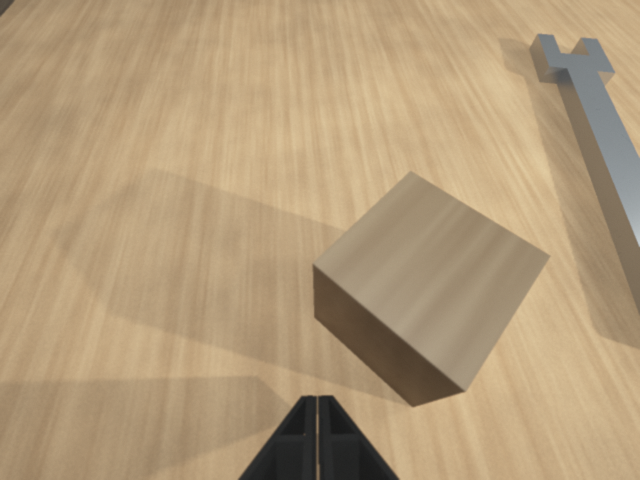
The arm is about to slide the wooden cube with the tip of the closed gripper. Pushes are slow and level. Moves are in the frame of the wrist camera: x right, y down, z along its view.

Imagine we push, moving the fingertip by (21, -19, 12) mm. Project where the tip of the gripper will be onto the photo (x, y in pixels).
(379, 336)

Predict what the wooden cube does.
It slides along with almost no turn.

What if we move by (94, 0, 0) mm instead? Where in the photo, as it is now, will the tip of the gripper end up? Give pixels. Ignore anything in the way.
(627, 410)

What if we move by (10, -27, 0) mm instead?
(352, 322)

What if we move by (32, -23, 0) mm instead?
(421, 333)
